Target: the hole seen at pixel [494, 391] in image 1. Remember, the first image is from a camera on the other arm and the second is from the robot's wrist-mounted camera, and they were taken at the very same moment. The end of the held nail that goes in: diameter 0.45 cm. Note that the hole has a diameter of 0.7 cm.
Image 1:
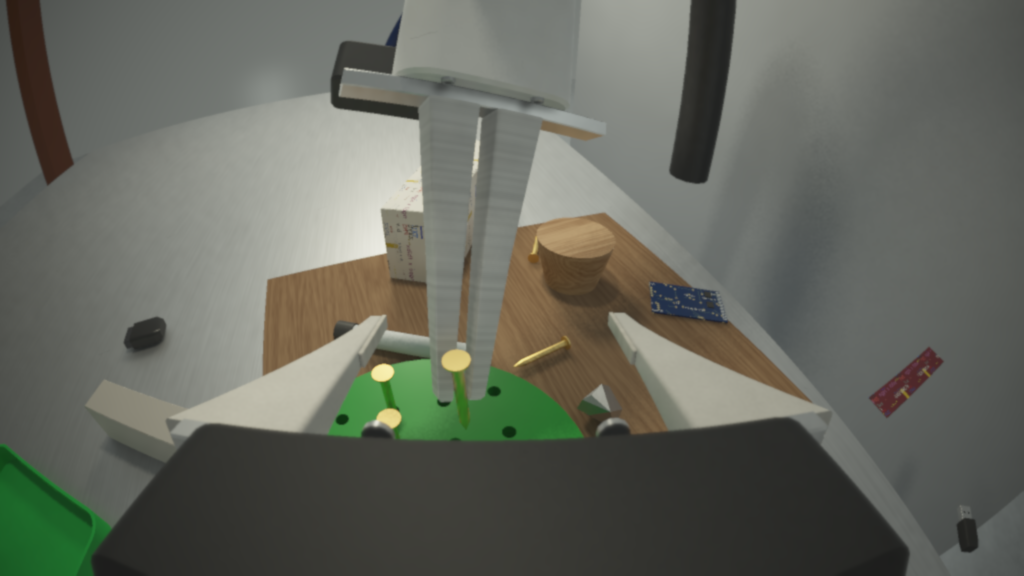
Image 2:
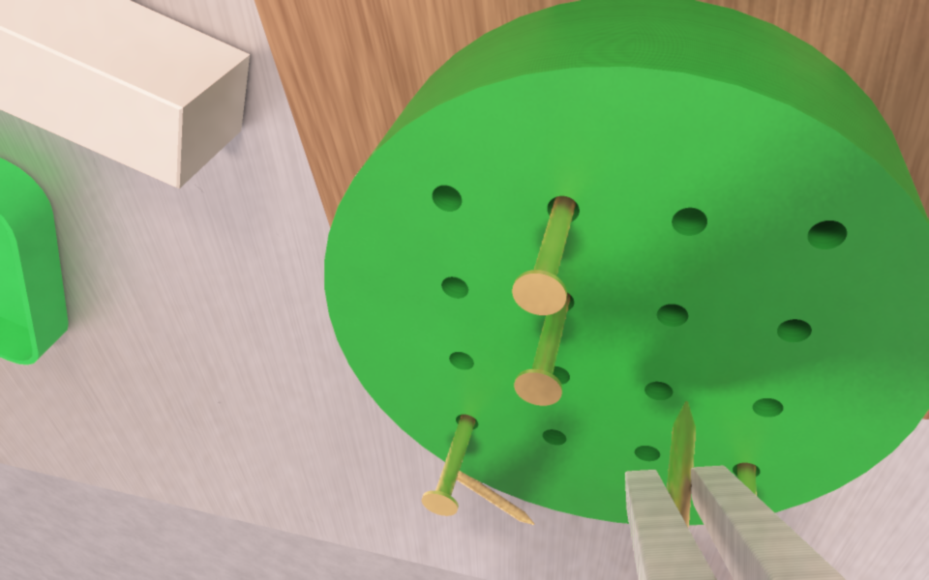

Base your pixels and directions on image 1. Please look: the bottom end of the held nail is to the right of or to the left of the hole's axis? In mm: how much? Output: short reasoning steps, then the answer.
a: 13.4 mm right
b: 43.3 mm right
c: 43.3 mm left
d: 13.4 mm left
Leading end at (466, 429), hole at (494, 391)
Gap along the axis ≈ 19.8 mm
Pushed straight in, it lands at (468, 453)
Its miss has a component of 28.0 px to the left
Scale that way ≈ 2.09 px/mm
Offset = 28.0 / 2.09 = 13.4 mm
Answer: d

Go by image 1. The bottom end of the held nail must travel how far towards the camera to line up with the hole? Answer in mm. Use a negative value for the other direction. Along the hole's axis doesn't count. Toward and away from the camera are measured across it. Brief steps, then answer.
Image 1: leading end at (466, 429), hole at (494, 391)
Image 2: leading end at (686, 402), hole at (827, 235)
Let g be the gap along the axis, d the offset away from image 1's camera, and s the offset to the right in image 1
s ≈ -13.4 mm
In image 1 it looks -16.2 mm out along the axis: 0.63 g + 0.77 d + 0.04 s = -16.2
In image 2 it looks 29.0 mm out along the axis: 0.59 g - 0.65 d + 0.48 s = 29.0
Solving: g = 19.8 mm, d = -36.5 mm
Answer: -36.5

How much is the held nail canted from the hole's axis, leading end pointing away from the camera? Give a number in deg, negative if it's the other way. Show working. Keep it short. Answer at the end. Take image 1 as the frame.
If it were straight, the held nail would be seen about 35° from end-on
It's seen about 34° from end-on
Its rear end leans 35 - 34 = 1° nearer to the camera, so its leading end points further from the camera
Answer: 1
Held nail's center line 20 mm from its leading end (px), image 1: (461, 400)
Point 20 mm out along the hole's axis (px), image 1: (494, 364)
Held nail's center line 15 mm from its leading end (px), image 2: (681, 459)
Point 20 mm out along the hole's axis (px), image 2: (841, 300)
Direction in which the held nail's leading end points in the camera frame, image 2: [0.30, -0.64, 0.71]
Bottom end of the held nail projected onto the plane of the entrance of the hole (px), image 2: (688, 338)
